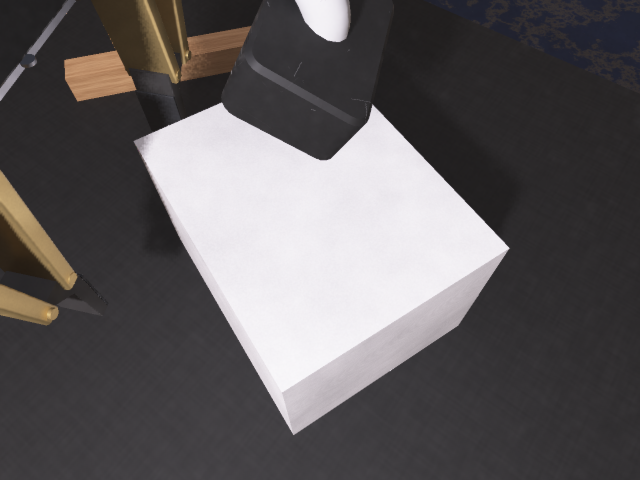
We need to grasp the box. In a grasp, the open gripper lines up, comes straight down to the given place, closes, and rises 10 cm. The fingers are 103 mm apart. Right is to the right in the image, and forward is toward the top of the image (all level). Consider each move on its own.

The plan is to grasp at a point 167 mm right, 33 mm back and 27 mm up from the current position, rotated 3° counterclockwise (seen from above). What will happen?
The fingers miss it, and close on air.

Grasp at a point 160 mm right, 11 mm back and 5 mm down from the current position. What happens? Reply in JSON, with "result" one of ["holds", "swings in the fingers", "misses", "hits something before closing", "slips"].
{"result": "hits something before closing"}

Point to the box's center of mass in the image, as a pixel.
(310, 241)
